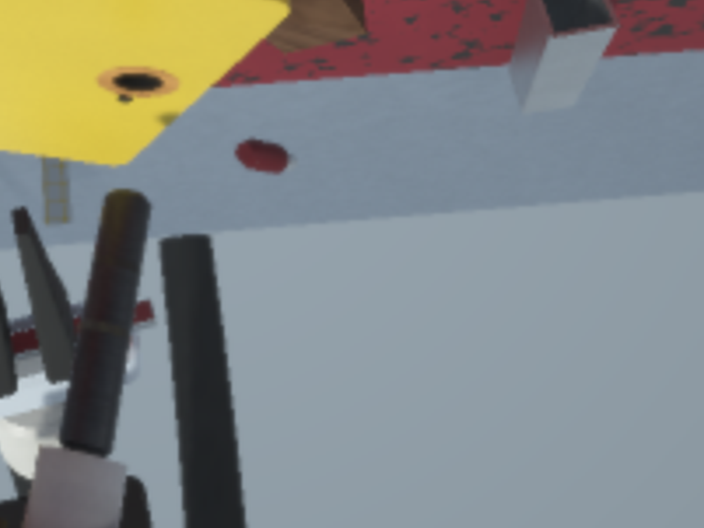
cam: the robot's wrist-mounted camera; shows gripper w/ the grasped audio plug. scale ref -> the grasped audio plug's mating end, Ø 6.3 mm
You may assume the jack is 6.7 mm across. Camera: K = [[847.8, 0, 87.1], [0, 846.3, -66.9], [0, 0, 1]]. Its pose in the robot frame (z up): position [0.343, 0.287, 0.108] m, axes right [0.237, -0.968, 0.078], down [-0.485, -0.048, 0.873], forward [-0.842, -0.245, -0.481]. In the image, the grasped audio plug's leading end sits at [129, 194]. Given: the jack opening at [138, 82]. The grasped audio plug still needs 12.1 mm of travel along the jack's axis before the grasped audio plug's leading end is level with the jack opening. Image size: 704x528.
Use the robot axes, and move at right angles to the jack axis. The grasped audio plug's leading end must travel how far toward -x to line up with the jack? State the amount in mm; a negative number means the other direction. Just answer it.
-9.1
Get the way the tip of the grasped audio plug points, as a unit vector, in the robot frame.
[-0.03, -0.29, -0.96]
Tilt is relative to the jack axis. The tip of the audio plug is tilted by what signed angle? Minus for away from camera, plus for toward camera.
-4°
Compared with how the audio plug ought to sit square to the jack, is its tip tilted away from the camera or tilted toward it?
Away from the camera
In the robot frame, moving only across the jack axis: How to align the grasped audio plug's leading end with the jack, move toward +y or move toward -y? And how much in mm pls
2.0 mm +y
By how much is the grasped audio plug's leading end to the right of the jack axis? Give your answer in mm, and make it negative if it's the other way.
-0.5
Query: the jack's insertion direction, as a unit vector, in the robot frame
[0.00, -0.15, -0.99]
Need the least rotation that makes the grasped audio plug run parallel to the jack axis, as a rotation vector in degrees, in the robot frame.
[8, -1, 0]
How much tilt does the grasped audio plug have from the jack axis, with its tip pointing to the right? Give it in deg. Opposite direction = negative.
7
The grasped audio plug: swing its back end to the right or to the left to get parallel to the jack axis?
Right
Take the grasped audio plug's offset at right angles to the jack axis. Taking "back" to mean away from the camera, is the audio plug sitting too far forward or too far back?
too far back
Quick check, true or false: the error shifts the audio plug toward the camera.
False
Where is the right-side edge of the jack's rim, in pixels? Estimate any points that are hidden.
[163, 83]
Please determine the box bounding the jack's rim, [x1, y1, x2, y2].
[112, 72, 163, 91]
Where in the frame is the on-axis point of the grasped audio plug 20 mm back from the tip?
[100, 359]
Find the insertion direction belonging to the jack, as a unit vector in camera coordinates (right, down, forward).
[0.07, -0.86, 0.51]
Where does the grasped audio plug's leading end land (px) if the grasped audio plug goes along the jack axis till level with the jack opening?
[133, 106]
